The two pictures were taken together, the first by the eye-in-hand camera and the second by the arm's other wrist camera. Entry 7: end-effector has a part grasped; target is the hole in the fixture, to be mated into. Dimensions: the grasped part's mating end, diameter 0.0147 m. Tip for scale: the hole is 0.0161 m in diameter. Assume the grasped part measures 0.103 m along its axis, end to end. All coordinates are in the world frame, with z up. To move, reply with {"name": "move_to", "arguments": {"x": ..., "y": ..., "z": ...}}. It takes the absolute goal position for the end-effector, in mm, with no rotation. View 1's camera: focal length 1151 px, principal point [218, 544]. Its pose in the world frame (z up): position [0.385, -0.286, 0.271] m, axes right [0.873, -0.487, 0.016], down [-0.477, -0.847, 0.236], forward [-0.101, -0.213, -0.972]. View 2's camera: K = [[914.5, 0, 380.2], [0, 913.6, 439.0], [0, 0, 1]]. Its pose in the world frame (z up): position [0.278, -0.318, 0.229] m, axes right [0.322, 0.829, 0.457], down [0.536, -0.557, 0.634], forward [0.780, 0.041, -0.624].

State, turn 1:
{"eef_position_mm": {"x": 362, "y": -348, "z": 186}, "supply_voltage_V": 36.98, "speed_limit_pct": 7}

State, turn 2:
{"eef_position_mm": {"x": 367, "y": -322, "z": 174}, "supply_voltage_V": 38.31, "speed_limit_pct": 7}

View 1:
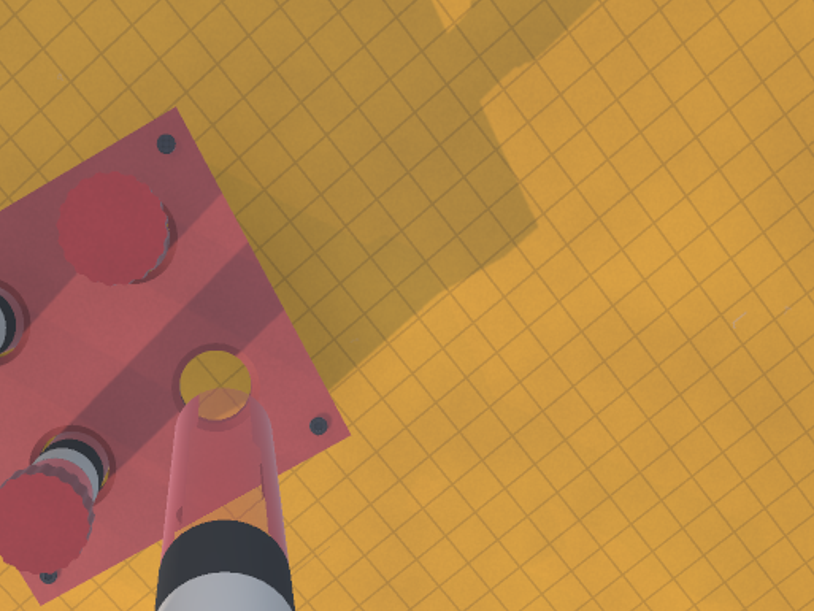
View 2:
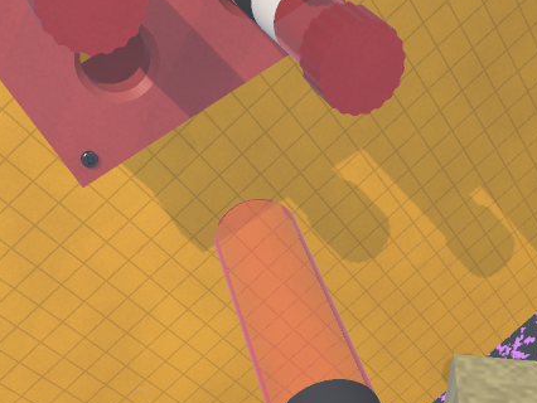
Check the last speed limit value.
7%
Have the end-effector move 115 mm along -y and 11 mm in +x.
{"name": "move_to", "arguments": {"x": 378, "y": -437, "z": 174}}
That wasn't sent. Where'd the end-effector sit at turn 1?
{"x": 362, "y": -348, "z": 186}
